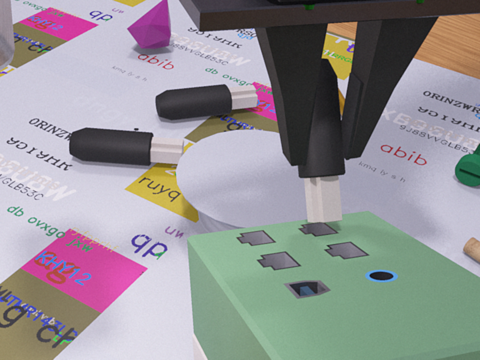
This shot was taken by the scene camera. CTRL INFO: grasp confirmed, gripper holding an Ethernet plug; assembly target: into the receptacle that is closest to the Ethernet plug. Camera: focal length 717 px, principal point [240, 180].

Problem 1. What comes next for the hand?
Swing the Ethernet plug's tail end 4 degrees right and 13 degrees toward the camera, pivoting on its leading end. Turn it 2 degrees clockwise, as seen from its tail end. Move the Ethernet plug 2.3 mm left and 2.0 mm away from the camera. Then guide it straight in.
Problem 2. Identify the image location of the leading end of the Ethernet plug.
[325, 221]
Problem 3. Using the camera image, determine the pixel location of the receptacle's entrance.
[319, 228]
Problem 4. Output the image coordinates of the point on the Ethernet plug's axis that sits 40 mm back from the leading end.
[315, 101]
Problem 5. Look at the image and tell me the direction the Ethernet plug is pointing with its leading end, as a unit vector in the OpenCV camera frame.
[0.09, 1.00, 0.01]
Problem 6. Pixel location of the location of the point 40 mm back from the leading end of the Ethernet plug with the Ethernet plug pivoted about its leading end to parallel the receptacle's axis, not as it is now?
[323, 102]
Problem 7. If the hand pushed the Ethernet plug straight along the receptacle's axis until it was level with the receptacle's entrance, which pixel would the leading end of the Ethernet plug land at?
[326, 230]
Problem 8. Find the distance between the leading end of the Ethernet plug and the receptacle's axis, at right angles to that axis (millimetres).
3.0 mm
